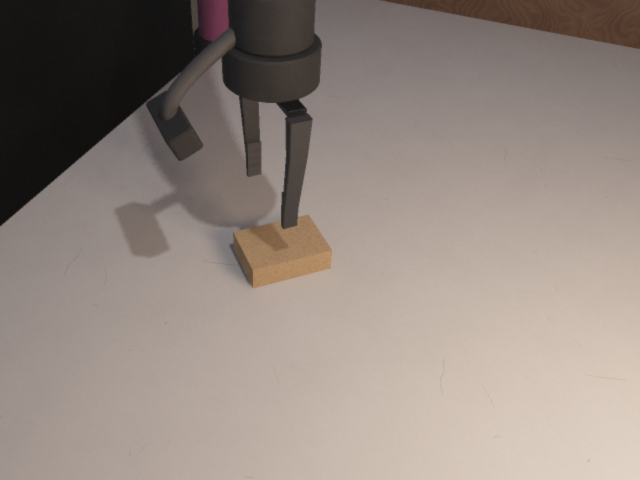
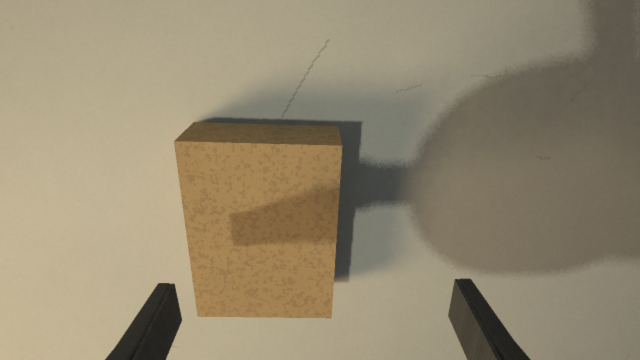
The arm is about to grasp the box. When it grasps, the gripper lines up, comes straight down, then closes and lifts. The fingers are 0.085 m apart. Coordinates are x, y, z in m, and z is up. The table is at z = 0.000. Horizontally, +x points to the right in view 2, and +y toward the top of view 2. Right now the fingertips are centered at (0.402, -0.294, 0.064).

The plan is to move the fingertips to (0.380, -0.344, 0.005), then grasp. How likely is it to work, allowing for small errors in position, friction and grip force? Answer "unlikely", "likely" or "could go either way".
could go either way

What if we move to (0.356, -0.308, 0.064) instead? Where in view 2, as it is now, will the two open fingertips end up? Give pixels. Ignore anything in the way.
(42, 336) and (305, 331)

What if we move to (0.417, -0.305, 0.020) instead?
(250, 248) and (447, 245)

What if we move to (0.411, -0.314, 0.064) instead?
(217, 346) and (470, 342)
